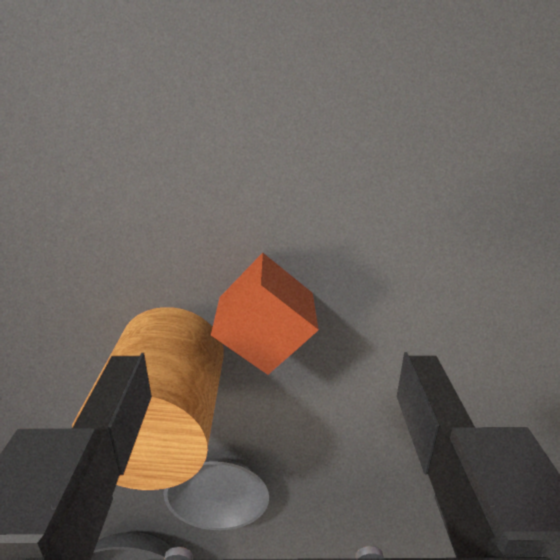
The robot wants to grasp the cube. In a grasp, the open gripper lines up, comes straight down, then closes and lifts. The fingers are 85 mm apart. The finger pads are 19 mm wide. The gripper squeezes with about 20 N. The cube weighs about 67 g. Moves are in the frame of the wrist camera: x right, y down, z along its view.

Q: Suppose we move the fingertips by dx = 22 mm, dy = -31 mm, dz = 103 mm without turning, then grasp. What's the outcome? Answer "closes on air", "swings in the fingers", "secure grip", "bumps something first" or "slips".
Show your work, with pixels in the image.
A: Open fingertips: [241, 282] and [388, 282]
Their height above the table: 20 mm
Way in: a finger hits the cube at [239, 315].
Answer: bumps something first
